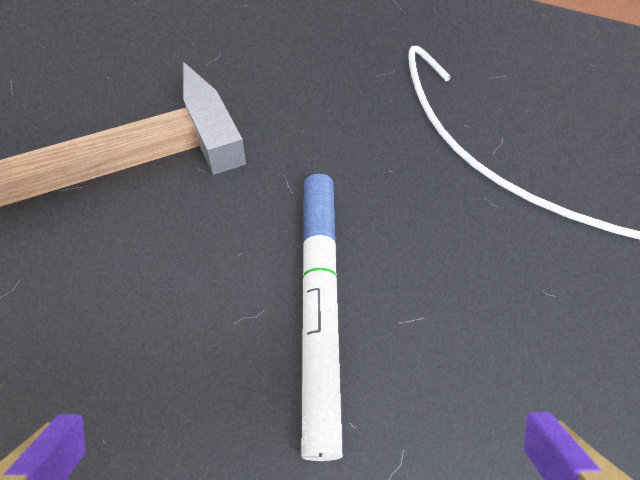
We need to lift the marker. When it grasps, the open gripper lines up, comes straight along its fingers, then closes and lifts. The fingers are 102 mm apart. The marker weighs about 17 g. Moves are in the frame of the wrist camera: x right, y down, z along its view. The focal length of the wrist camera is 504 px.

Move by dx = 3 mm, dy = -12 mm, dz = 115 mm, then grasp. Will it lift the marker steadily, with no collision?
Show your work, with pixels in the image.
Open fingertips: (208, 310) and (429, 311)
Their height above the table: 9 mm
Way in: clear.
The fingers overlap it by 14 mm from their tips.
Width at the pads: 15 mm
Once gripped, the pads press on it head-on.
Weight: about 17 g
Center of mass: (320, 296)
The pads can hold that.
Answer: Yes
